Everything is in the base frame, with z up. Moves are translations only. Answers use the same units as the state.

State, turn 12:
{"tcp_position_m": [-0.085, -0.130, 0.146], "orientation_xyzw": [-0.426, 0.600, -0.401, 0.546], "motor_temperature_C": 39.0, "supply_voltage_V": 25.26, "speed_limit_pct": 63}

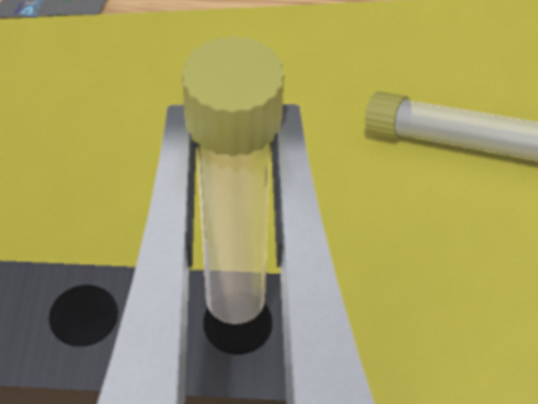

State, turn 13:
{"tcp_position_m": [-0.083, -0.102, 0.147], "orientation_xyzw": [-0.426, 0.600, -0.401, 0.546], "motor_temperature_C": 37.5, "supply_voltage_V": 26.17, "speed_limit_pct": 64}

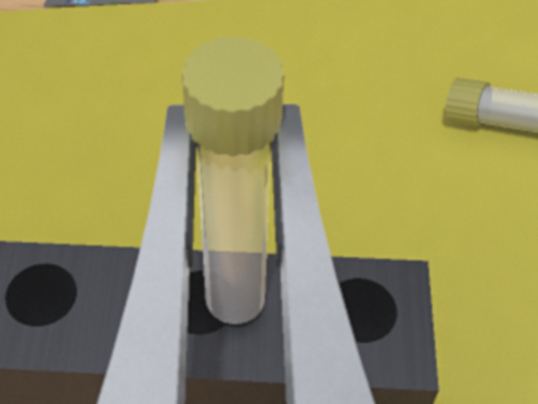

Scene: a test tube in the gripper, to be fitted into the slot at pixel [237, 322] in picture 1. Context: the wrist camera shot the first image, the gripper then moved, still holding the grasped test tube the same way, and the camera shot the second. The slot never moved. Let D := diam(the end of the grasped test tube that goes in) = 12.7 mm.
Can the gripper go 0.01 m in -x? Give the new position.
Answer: [-0.093, -0.102, 0.147]
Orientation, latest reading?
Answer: [-0.426, 0.600, -0.401, 0.546]
